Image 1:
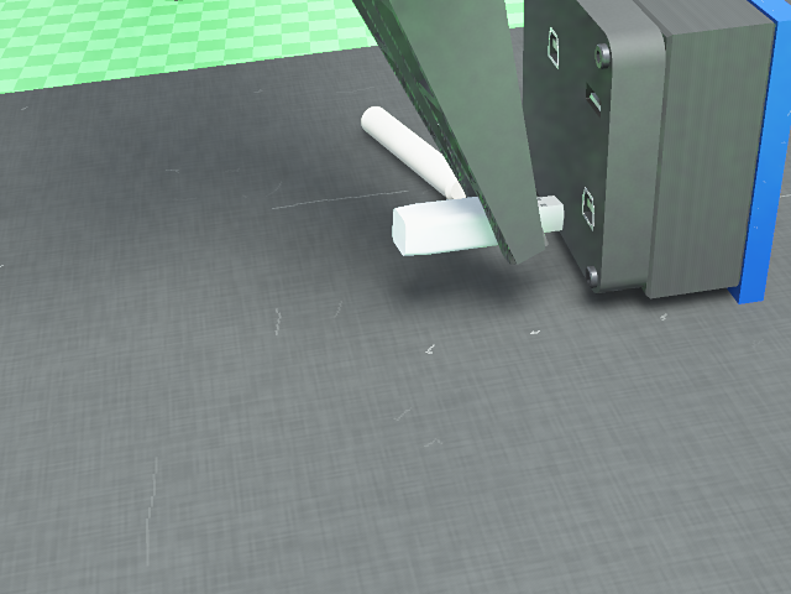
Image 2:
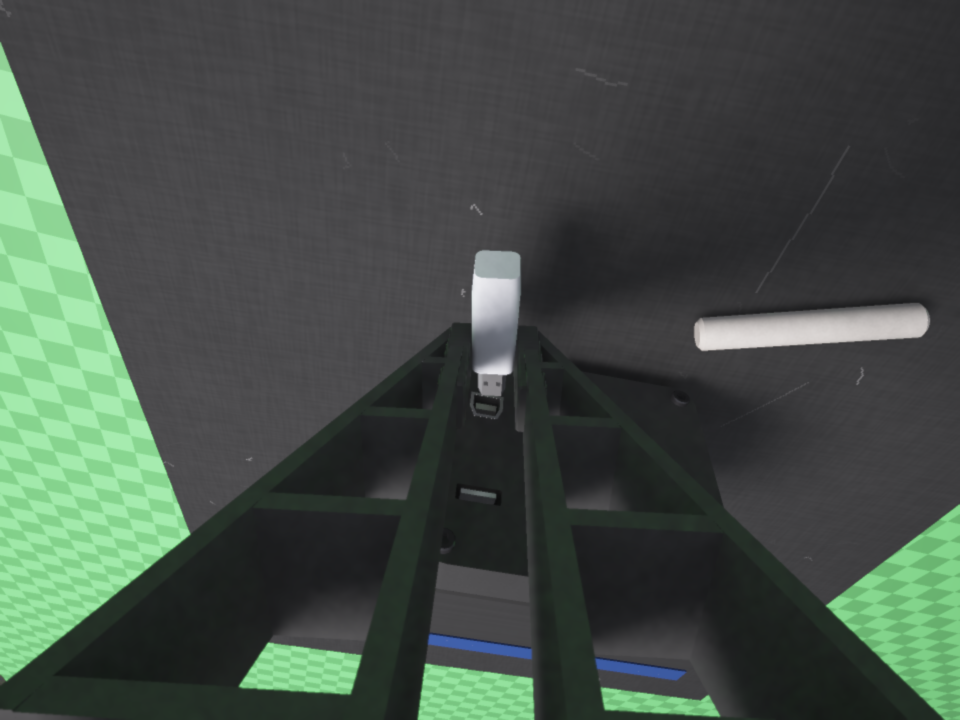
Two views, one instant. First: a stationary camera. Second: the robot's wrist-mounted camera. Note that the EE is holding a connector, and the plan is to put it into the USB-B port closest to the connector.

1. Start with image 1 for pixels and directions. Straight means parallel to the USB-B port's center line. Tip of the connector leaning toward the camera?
No

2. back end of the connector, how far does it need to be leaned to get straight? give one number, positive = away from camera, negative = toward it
+11°
